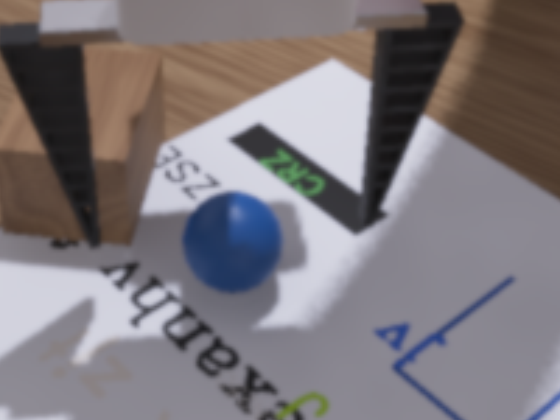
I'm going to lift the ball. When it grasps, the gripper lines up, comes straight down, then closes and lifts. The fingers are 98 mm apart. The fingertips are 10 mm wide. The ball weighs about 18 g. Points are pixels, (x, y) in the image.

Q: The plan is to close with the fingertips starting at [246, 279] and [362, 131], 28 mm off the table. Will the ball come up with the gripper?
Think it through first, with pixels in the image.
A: Way in: clear.
The fingers overlap it by 5 mm from their tips.
They only catch its edge, so the first finger pushes it aside.
Answer: No
